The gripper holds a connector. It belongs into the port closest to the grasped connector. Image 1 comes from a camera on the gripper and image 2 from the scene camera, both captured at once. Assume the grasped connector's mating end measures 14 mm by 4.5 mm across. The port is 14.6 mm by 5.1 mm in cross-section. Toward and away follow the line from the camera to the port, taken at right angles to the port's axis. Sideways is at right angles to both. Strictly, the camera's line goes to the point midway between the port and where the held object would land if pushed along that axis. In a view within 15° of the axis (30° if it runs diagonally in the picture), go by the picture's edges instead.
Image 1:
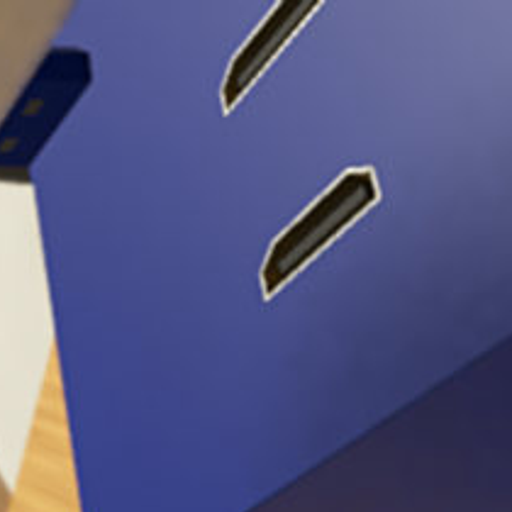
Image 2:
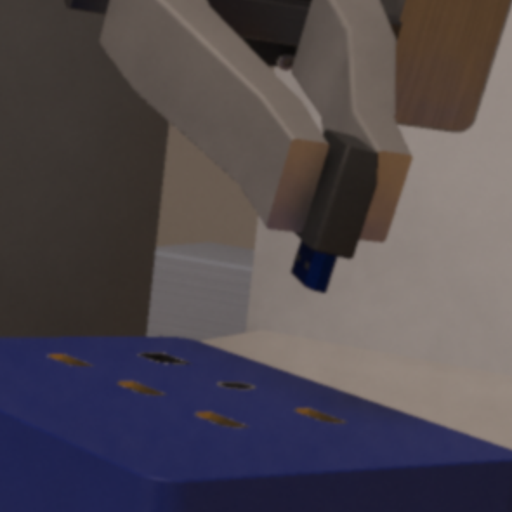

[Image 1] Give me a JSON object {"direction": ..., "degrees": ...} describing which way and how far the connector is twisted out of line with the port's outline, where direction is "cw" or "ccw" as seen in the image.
{"direction": "cw", "degrees": 15.5}
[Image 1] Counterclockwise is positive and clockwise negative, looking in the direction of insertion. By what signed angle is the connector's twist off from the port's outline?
-15.5°
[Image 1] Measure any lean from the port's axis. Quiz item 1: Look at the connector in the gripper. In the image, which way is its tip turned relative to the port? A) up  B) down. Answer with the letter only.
A
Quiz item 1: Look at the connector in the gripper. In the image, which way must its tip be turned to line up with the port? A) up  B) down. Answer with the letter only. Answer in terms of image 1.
B
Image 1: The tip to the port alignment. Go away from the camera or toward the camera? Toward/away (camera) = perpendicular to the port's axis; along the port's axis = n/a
toward
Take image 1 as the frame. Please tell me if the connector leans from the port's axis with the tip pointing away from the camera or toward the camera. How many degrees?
toward, 1.9°
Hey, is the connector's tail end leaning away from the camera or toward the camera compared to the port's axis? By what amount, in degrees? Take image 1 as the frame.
away, 1.9°
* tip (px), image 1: [58, 103]
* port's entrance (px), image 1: [314, 229]
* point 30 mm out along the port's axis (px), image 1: [68, 161]
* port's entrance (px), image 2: [318, 415]
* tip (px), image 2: [306, 282]
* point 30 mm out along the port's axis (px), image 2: [333, 280]
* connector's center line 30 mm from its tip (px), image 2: [348, 150]
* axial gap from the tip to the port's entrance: 0.030 m
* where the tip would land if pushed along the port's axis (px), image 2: [291, 417]
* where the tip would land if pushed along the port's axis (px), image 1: [296, 174]
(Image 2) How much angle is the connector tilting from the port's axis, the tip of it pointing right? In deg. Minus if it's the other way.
-11.3
